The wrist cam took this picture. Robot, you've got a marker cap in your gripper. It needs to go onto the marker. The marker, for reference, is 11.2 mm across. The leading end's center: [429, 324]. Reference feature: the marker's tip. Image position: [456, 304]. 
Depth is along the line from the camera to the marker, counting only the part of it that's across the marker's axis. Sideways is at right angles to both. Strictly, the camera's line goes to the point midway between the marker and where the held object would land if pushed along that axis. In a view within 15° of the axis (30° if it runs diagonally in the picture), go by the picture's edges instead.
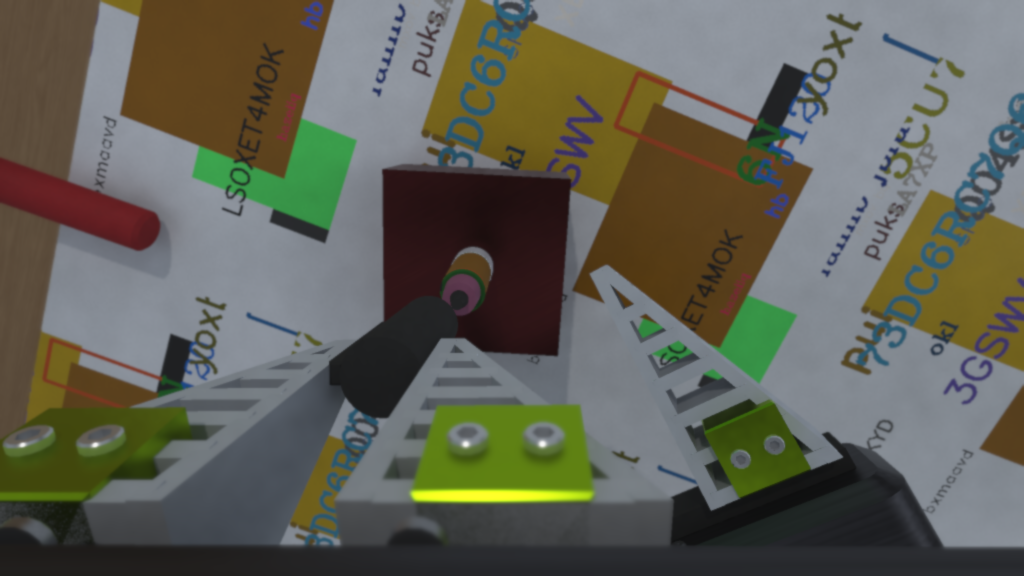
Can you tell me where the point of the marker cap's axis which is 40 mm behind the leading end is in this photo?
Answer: [389, 368]
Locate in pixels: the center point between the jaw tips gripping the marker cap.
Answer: [401, 349]
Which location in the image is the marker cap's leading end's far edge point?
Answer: [417, 348]
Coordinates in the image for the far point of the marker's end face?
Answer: [454, 309]
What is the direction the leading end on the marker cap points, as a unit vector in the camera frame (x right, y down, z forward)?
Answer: [0.04, -0.14, 0.99]
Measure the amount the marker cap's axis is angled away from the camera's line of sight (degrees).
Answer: 15.3 degrees
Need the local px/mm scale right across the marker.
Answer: 3.5
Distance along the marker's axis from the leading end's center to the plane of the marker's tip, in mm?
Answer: 21.8 mm
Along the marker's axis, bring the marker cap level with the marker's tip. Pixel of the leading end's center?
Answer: [442, 299]
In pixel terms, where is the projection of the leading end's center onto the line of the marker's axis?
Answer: [445, 329]
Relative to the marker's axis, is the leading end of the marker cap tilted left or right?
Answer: Right
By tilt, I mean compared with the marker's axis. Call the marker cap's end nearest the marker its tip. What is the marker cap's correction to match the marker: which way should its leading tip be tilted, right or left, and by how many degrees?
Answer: Left, 3.4 degrees
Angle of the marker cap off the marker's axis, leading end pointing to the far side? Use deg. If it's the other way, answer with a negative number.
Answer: 6.4
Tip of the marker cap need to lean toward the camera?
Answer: Yes
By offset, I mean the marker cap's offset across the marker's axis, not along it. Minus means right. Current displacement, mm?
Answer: 4.3 mm
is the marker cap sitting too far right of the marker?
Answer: no
